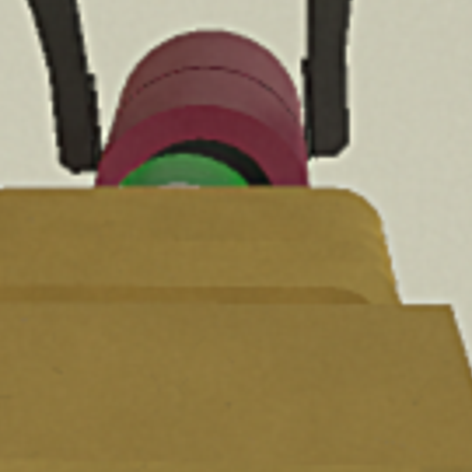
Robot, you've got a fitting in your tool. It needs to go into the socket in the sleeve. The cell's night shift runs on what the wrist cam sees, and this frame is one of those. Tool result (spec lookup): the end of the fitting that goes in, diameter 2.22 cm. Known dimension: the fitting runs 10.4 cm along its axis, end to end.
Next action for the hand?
Shift the fitting 2.2 mm to the right and 6.5 mm further from the camera. Then slide it straight in.
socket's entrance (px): (200, 213)
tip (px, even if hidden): (183, 229)
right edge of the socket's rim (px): (272, 220)
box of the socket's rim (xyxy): [128, 143, 272, 280]
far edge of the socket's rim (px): (193, 280)
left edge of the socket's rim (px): (128, 205)
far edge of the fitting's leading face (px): (176, 299)
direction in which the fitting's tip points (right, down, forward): [0.10, -0.35, 0.93]
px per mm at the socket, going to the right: 6.4
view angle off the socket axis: 18 degrees
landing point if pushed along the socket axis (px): (190, 172)
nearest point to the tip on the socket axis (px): (195, 274)
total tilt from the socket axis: 0 degrees
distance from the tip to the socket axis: 6.8 mm
